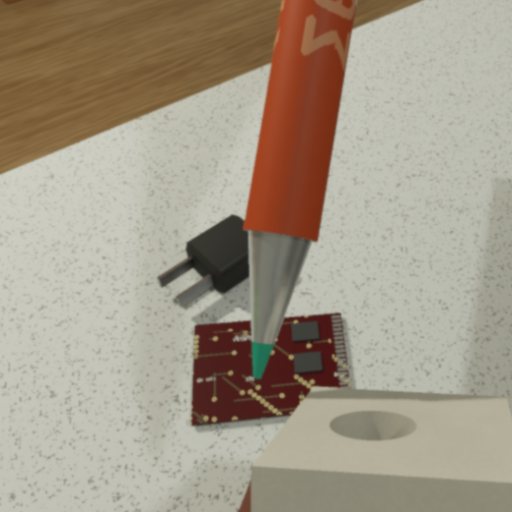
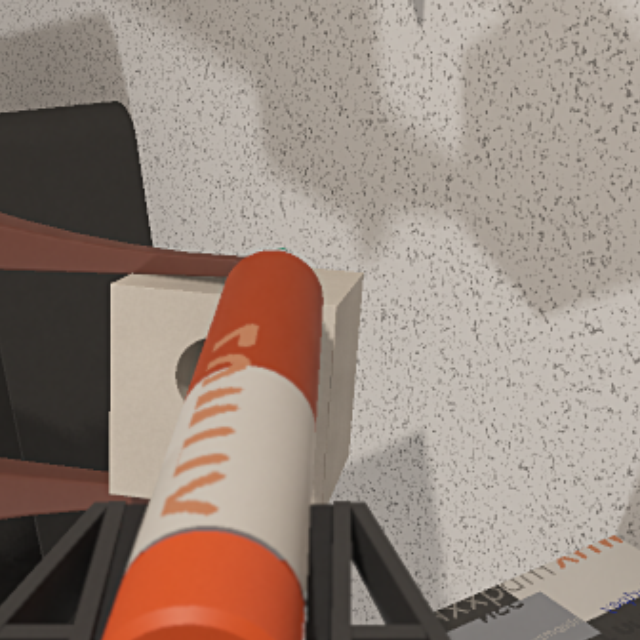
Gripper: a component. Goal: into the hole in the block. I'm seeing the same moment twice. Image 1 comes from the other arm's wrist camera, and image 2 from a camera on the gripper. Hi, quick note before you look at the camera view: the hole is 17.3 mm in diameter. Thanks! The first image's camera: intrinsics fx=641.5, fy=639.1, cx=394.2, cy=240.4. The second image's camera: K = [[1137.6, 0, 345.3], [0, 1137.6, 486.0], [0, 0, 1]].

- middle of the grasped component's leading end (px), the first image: (257, 378)
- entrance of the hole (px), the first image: (373, 424)
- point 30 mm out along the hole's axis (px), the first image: (376, 274)
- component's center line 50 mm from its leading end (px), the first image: (293, 158)
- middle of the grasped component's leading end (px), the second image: (282, 251)
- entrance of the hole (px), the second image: (216, 378)
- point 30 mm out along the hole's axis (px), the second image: (176, 417)
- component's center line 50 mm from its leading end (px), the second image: (266, 333)
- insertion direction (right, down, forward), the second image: [0.13, -0.32, 0.94]
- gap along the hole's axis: 4 mm
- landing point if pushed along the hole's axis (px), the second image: (286, 248)
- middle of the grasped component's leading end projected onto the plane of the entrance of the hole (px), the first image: (256, 397)
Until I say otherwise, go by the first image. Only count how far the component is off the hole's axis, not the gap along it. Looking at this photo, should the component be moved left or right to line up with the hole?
It should be moved right.
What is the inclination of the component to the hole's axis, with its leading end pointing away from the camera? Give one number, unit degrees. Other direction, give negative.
-6
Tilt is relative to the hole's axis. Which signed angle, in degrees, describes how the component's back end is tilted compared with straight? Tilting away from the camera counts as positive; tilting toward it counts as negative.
+6°
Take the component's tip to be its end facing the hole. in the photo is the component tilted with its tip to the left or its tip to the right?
left
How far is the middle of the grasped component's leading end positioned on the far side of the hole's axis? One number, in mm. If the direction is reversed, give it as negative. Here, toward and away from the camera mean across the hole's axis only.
19
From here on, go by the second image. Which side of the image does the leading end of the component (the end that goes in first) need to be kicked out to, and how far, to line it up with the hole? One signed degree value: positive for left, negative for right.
-7°
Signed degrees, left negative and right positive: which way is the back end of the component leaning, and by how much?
+7°
